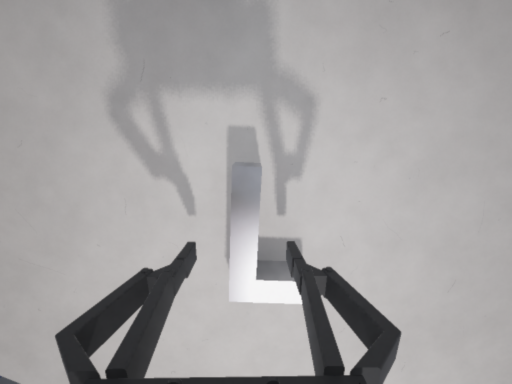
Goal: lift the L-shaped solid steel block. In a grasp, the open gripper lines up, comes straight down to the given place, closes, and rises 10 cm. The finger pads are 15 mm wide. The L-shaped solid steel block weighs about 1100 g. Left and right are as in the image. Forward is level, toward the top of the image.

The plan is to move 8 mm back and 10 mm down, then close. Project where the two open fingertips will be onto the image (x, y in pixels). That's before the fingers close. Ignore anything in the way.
(199, 252) and (283, 252)

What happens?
It's held firmly, and lifts cleanly.
